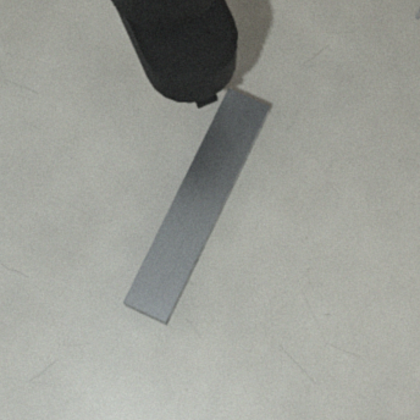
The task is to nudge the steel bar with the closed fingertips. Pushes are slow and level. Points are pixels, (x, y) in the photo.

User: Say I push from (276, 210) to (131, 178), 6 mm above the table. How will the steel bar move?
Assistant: It slides, and turns counterclockwise by about 50° (seen from above).
